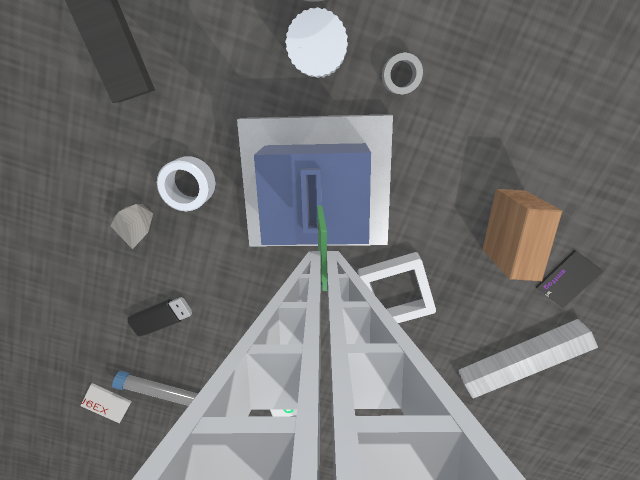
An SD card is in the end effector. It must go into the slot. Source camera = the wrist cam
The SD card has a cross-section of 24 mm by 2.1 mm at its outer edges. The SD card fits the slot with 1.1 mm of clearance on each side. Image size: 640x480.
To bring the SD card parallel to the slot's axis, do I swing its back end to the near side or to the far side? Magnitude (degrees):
far side, 1°
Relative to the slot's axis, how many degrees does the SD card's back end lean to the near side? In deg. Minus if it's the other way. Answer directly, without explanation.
1
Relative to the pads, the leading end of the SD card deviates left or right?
left
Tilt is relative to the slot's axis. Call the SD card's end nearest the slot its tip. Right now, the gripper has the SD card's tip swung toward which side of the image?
Left
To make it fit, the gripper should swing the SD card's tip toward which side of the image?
Right
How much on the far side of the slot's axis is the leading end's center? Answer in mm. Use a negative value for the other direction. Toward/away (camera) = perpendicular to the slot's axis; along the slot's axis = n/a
7.6
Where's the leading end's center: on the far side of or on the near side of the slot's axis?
far side
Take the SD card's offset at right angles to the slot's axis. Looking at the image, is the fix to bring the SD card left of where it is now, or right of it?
The fix is to bring it left.
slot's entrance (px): [311, 202]
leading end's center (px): [320, 231]
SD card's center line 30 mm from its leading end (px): [323, 259]
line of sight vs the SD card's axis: 20°
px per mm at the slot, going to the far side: 2.0
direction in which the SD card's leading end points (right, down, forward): [-0.04, -0.35, 0.94]
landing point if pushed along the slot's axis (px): [321, 219]
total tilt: 4°
